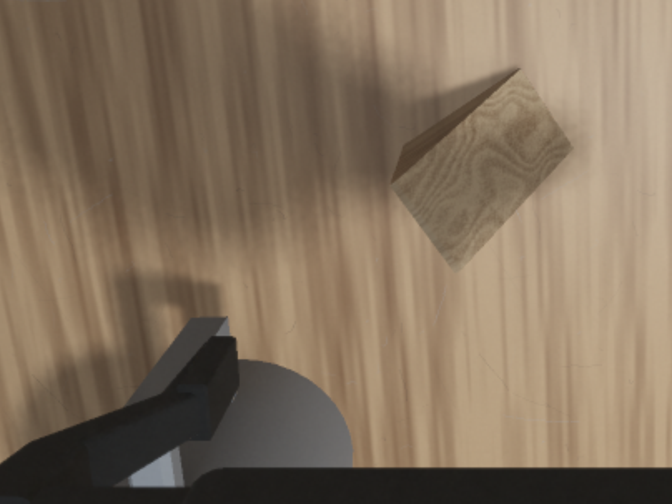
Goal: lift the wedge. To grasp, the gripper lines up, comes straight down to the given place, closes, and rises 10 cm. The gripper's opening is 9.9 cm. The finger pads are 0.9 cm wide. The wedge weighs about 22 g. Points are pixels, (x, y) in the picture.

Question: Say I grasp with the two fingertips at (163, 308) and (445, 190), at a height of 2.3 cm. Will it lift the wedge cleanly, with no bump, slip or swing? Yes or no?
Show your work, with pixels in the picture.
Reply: Way in: a finger hits the wedge at (453, 222).
Answer: No
